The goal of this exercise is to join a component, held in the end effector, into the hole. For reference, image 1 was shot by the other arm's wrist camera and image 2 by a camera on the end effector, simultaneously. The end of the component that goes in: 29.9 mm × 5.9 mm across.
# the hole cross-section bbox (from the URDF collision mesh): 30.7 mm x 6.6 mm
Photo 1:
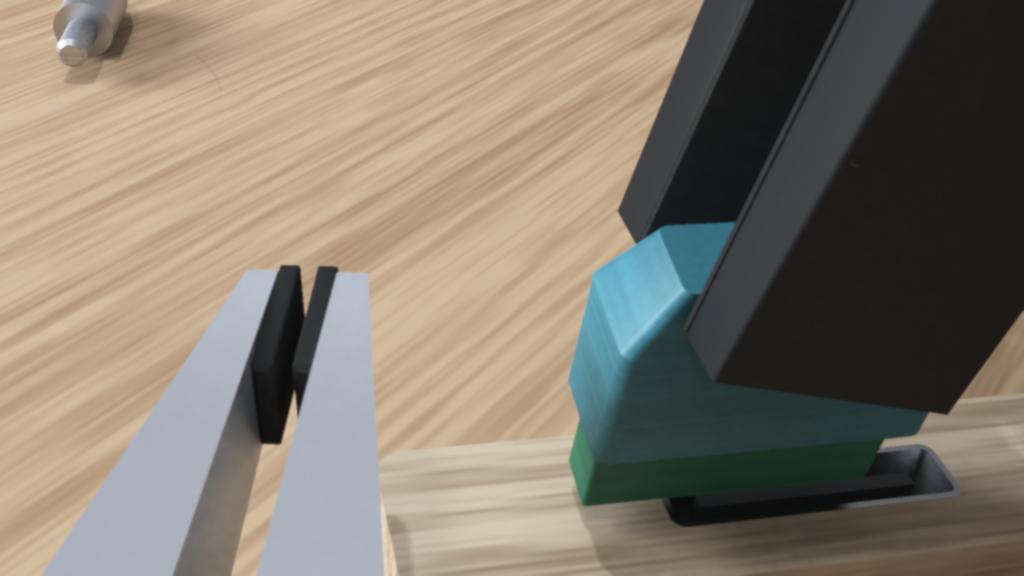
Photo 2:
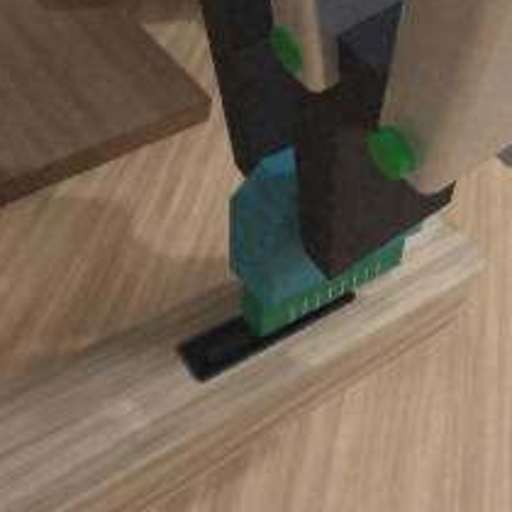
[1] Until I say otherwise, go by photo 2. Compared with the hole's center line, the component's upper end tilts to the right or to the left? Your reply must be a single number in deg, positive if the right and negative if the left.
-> -7
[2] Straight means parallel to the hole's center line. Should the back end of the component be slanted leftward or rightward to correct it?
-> It should be slanted rightward.
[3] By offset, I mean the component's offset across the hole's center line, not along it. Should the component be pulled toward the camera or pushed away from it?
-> pulled
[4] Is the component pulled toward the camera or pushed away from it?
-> pushed
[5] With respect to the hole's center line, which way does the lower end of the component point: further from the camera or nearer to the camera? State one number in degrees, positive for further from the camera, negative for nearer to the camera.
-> -7
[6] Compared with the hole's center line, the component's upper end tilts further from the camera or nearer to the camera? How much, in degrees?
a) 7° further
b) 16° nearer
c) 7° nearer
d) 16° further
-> a
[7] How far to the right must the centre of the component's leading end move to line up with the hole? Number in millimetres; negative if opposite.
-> -7
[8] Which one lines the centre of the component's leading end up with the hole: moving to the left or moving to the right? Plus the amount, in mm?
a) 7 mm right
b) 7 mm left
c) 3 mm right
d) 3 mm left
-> b
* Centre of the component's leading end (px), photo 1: (718, 469)
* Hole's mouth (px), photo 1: (808, 483)
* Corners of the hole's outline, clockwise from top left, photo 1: (657, 475), (925, 448), (956, 491), (679, 522)
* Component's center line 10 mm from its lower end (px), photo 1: (743, 405)
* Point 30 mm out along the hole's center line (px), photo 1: (884, 238)
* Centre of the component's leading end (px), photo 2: (324, 288)
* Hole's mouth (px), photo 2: (270, 321)
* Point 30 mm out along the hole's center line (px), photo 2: (299, 204)
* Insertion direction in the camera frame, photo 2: [-0.20, 0.67, 0.71]
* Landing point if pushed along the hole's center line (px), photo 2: (321, 298)
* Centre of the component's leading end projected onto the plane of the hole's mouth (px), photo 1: (713, 489)
